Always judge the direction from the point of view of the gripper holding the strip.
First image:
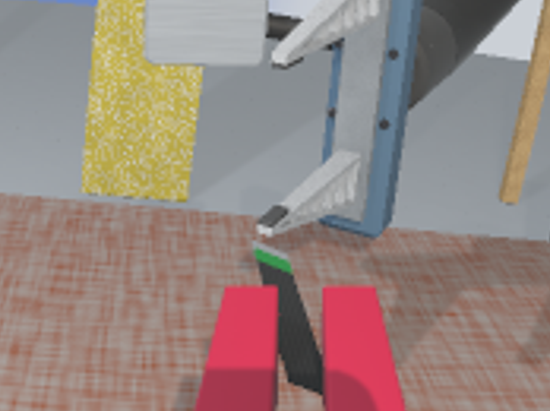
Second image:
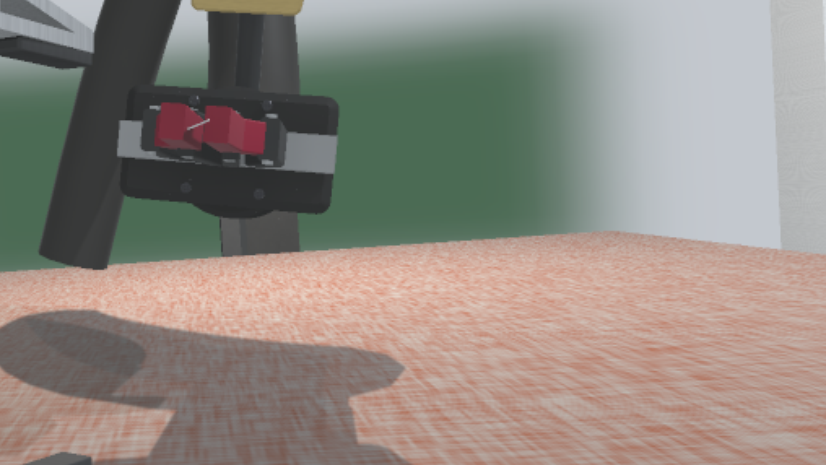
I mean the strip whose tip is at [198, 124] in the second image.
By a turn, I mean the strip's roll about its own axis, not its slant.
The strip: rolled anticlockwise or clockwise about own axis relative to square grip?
Clockwise
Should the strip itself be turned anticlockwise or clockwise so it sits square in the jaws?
Anticlockwise
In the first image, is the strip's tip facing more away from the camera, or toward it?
Away
